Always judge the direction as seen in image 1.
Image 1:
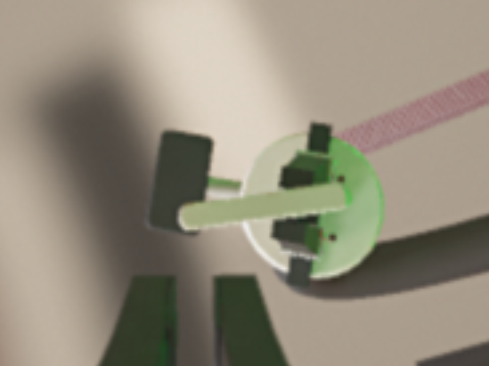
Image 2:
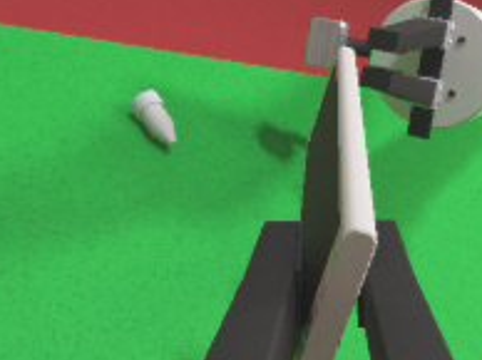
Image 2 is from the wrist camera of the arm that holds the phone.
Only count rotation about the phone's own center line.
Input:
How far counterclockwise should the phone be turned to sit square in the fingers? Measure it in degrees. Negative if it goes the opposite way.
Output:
-18
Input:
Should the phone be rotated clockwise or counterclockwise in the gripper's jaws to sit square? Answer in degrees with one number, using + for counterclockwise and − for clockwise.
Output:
-18
